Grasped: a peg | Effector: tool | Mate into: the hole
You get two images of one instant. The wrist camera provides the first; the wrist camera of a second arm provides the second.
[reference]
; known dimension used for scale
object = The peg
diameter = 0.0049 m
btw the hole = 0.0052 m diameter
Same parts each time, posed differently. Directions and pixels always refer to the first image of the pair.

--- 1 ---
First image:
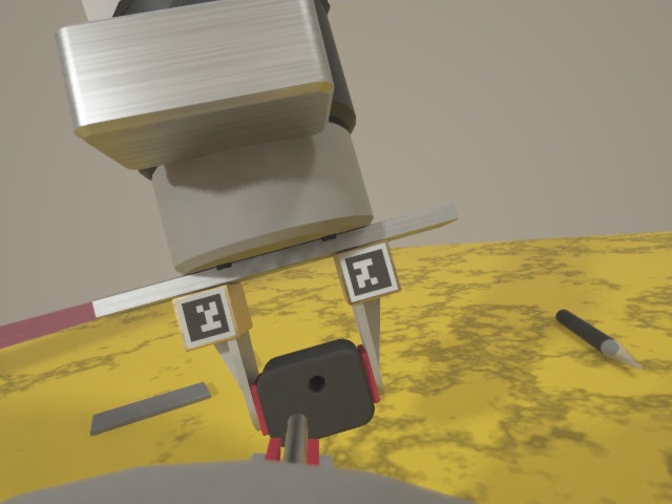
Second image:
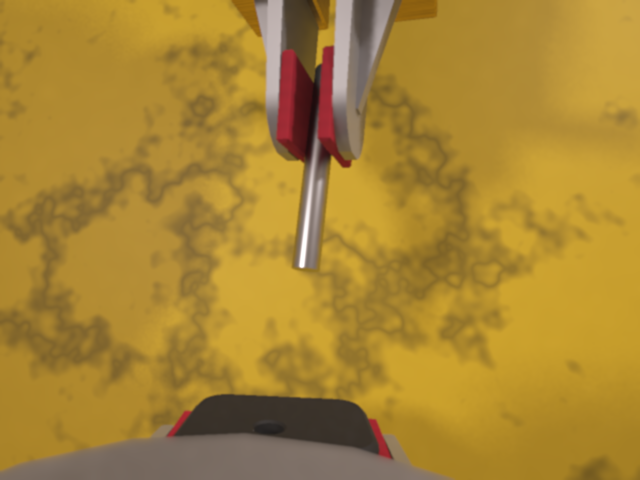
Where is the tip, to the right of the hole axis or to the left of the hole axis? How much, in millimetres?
left, 4.6 mm

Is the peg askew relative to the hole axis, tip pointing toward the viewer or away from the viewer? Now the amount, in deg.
toward, 9.6°

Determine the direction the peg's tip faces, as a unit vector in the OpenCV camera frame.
[-0.04, -0.17, 0.98]

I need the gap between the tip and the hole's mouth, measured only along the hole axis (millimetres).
27.0 mm

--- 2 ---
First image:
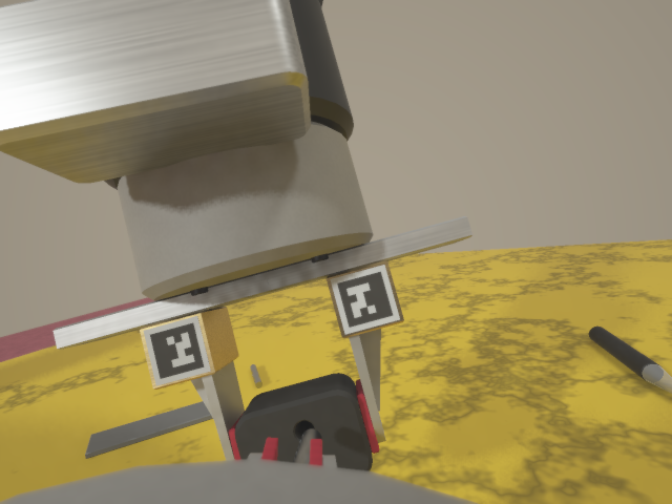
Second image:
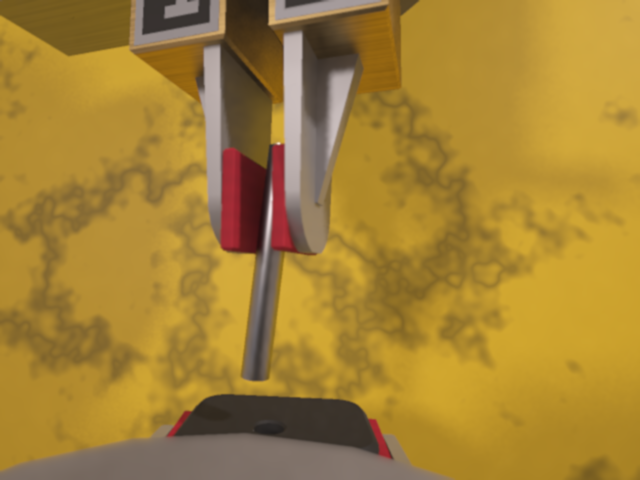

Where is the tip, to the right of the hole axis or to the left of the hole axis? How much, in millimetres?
right, 2.1 mm

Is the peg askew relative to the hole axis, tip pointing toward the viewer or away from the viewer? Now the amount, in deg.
0.0°

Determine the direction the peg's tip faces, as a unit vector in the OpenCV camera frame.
[0.07, 0.02, 1.00]

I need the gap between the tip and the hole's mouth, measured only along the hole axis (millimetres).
8.6 mm

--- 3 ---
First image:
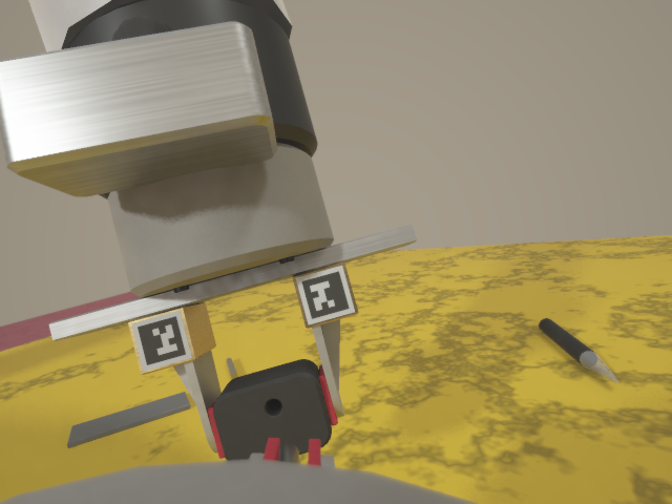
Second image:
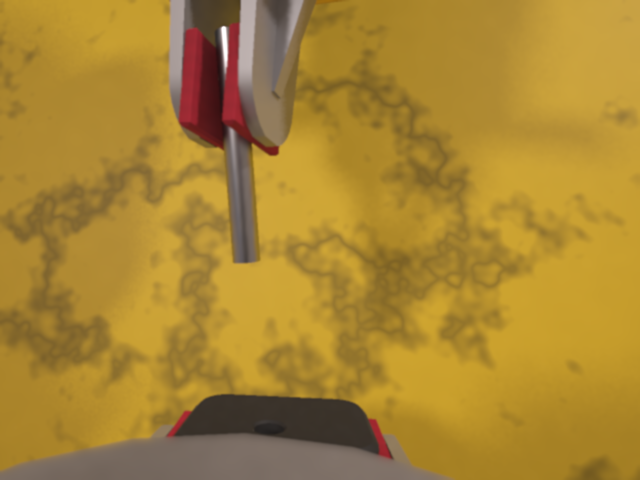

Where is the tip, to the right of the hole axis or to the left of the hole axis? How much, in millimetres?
right, 6.4 mm

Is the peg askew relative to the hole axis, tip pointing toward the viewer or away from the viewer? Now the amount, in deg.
away, 11.1°

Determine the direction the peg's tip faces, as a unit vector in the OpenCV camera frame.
[-0.12, 0.18, 0.98]

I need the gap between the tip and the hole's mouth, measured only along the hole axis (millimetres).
27.8 mm

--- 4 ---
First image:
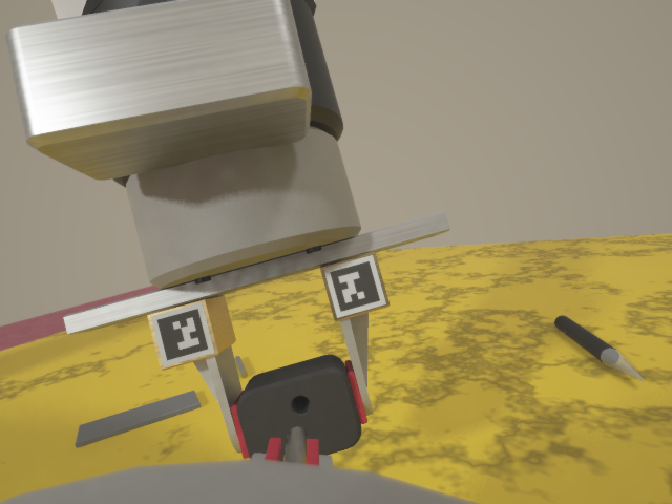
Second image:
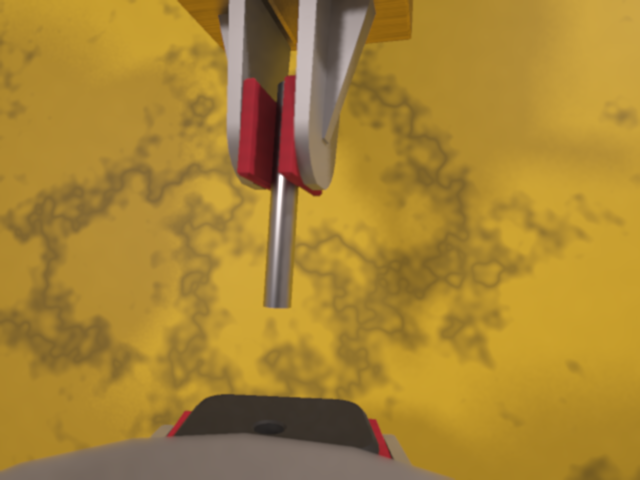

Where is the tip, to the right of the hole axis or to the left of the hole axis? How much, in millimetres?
0.0 mm

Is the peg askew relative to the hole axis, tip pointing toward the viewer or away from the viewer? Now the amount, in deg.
0.0°

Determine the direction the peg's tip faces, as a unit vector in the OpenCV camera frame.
[-0.05, 0.00, 1.00]

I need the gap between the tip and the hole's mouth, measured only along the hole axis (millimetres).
20.3 mm

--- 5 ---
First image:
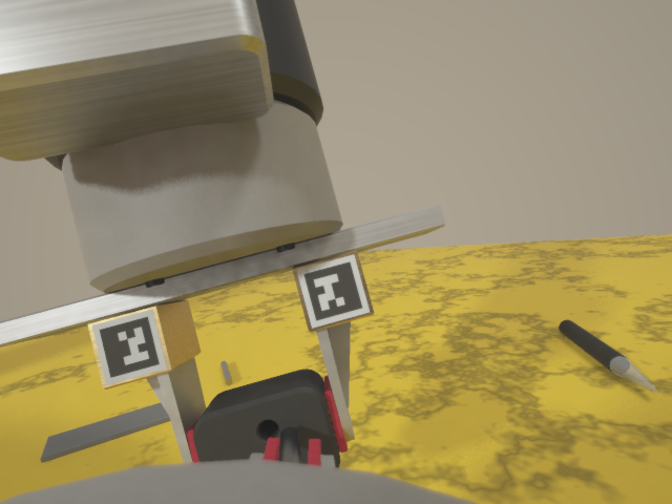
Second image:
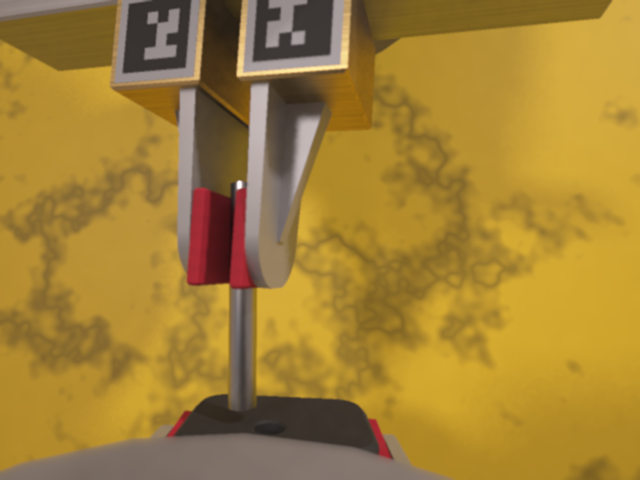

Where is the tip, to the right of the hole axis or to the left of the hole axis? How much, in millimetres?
right, 5.3 mm

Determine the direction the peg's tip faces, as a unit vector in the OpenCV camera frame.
[-0.11, 0.00, 0.99]

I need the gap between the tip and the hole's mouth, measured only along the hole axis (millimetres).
2.7 mm
